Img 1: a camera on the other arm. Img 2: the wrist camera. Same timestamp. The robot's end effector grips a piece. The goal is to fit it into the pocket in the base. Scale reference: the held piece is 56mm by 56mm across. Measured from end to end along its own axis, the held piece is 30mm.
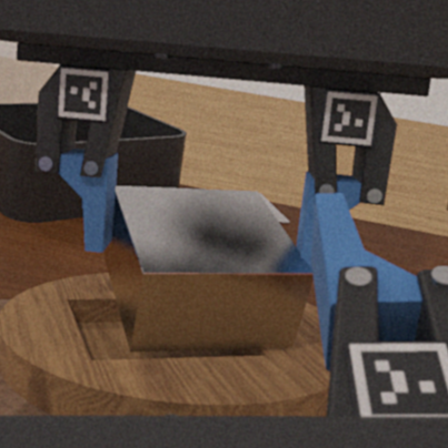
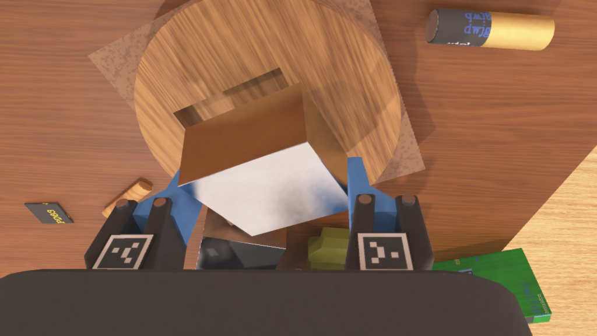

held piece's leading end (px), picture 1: (192, 299)
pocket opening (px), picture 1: (159, 325)
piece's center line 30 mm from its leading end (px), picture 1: (207, 227)
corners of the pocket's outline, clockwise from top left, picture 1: (66, 299), (211, 298), (266, 355), (91, 360)
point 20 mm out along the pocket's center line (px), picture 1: (164, 271)
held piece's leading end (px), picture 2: (272, 142)
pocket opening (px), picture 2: (254, 139)
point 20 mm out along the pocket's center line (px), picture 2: (247, 164)
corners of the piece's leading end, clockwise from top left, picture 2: (185, 128), (300, 81), (347, 155), (251, 185)
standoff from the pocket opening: 9.5 mm
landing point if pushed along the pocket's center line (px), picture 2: (274, 131)
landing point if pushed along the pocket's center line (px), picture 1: (190, 324)

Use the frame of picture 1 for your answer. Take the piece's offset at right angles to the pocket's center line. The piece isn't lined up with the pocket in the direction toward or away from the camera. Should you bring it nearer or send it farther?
Nearer

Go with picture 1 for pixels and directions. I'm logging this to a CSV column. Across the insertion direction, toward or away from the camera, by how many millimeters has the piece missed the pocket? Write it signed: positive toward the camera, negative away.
-3.8

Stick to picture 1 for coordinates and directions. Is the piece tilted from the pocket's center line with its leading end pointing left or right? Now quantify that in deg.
left, 5°

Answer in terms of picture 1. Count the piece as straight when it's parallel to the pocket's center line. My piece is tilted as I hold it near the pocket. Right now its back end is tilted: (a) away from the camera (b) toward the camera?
b

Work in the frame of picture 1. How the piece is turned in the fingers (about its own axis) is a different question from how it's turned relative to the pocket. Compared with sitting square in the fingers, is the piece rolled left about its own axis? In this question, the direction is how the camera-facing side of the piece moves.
no
